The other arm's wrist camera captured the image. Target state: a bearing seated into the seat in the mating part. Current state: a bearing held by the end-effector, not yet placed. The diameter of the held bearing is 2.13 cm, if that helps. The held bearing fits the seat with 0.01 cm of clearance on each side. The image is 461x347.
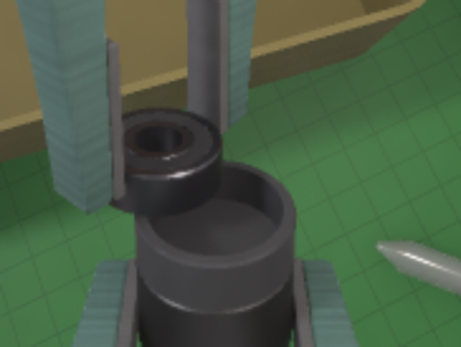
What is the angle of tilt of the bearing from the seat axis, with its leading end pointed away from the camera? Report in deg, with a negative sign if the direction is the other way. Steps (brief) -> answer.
Leading end at (157, 175)
10 mm back along its center line: (158, 121)
If it were straight, that would be at (156, 122)
The difference has a component of 1.1 px away from the camera
At about 3.38 px/mm, that's 1.1 / 3.38 = 0.3 mm
Its back end leans asin(0.3 / 10) = 2° that way, so its leading end points towards the camera
Answer: -2
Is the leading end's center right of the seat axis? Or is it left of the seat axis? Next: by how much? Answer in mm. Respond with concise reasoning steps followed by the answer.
Leading end at (157, 175), seat at (215, 206)
Gap along the axis ≈ 0.6 mm
Pushed straight in, it lands at (158, 178)
Its miss has a component of 56.8 px left
Scale that way ≈ 6.17 px/mm
Offset = 56.8 / 6.17 = 9.2 mm
Answer: 9.2 mm left
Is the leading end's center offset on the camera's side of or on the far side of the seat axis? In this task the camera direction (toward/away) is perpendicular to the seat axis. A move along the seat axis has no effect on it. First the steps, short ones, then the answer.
Leading end at (157, 175), seat at (215, 206)
Gap along the axis ≈ 0.6 mm
Pushed straight in, it lands at (158, 178)
Its miss has a component of 29.4 px away from the camera
Scale that way ≈ 3.96 px/mm
Offset = 29.4 / 3.96 = 7.4 mm
Answer: far side
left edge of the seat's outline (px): (146, 208)
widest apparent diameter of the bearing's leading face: 128 px
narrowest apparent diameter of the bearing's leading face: 75 px
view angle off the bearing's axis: 56°
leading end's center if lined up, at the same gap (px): (215, 203)
